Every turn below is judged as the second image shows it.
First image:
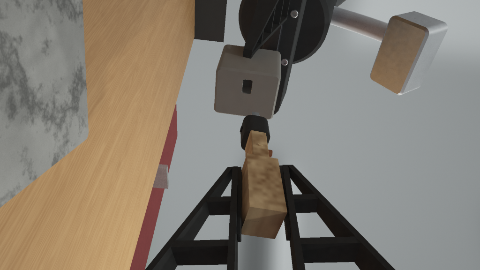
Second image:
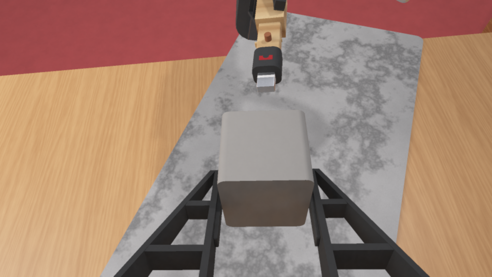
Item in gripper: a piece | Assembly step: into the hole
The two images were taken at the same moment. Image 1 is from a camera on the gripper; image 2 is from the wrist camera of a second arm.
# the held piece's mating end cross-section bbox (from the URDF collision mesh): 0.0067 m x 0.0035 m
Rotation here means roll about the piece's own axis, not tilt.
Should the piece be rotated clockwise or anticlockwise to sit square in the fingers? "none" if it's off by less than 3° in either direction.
clockwise
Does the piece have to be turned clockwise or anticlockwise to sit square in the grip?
clockwise
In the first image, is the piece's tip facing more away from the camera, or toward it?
away
